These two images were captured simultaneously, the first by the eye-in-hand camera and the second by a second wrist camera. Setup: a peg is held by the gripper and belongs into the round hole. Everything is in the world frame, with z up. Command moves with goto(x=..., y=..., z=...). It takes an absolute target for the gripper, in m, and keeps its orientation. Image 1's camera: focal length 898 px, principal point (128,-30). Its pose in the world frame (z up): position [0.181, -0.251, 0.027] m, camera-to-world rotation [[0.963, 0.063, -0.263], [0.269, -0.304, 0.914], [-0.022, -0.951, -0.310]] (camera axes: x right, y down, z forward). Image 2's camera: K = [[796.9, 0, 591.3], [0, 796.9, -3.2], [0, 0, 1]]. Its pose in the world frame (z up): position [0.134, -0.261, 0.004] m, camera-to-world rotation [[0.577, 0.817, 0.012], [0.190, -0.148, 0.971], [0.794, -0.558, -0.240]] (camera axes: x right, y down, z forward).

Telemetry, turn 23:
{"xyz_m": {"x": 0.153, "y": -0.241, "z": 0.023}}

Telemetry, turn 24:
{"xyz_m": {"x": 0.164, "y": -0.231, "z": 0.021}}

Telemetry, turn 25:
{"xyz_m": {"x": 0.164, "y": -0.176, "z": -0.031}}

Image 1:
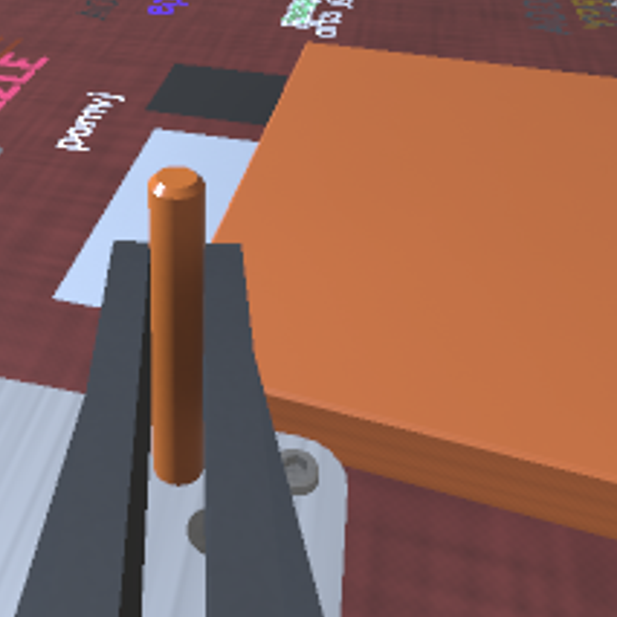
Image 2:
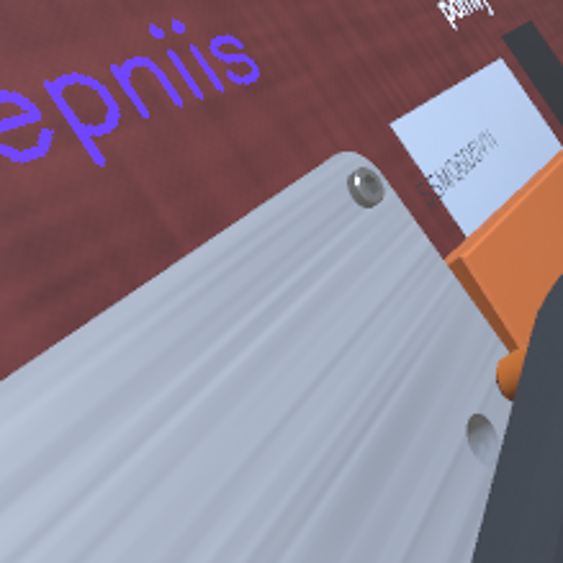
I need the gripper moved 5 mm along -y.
goto(x=0.164, y=-0.181, z=-0.031)
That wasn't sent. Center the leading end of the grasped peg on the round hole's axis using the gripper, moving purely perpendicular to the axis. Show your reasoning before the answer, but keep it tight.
Now at {"x": 0.164, "y": -0.176, "z": -0.031}
Move by {"x": 0.004, "y": -0.001, "z": 0.000}
x: 0.164 + 0.004 = 0.168
y: -0.176 - 0.001 = -0.177
z: -0.031 + 0.000 = -0.031
So: goto(x=0.168, y=-0.177, z=-0.031)
